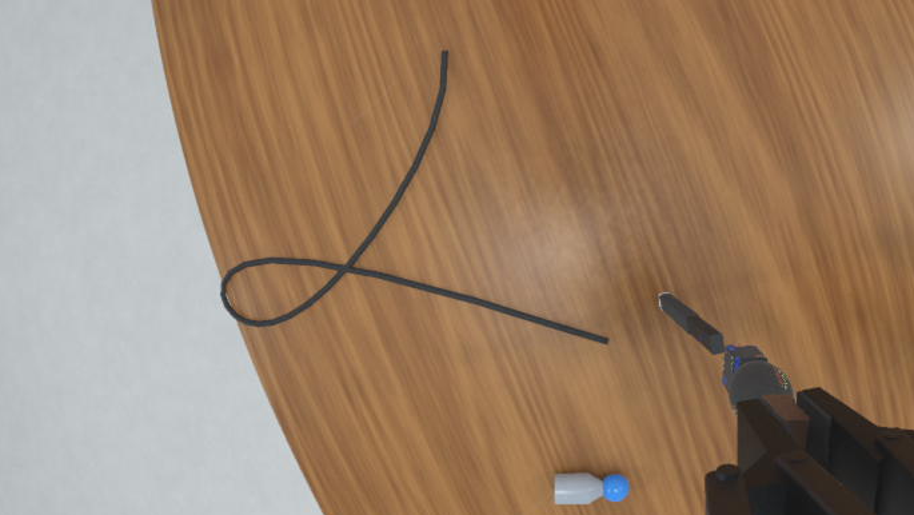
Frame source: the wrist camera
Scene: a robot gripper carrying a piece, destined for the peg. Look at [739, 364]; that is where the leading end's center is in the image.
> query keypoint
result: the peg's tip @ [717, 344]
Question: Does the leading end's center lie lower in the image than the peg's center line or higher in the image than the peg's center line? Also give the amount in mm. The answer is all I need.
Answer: Lower, 2 mm
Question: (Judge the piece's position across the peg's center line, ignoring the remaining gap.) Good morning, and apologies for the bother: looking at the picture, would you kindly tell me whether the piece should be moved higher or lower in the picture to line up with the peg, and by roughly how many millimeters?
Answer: Higher, by 2 mm
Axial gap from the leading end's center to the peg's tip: 27 mm
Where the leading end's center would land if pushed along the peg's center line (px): [719, 347]
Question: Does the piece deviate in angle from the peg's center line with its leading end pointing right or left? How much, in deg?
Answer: Right, 6 deg
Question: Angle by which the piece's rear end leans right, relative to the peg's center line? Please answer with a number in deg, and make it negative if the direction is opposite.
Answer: -6
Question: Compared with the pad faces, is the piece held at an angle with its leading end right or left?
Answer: Right
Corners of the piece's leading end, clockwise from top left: [725, 344], [756, 345], [752, 383], [721, 383]
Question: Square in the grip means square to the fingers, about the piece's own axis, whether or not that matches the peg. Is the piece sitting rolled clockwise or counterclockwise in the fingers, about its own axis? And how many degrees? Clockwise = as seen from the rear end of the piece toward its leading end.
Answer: Clockwise, 8 deg
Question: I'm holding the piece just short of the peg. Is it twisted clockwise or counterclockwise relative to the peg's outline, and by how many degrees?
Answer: Clockwise, 14 degrees.
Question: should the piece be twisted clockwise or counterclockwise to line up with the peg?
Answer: counterclockwise
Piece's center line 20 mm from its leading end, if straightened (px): [756, 379]
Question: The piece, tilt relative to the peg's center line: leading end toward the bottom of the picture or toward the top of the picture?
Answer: Up
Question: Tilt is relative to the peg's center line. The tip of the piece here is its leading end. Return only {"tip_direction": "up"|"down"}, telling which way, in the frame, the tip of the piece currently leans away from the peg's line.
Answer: {"tip_direction": "up"}
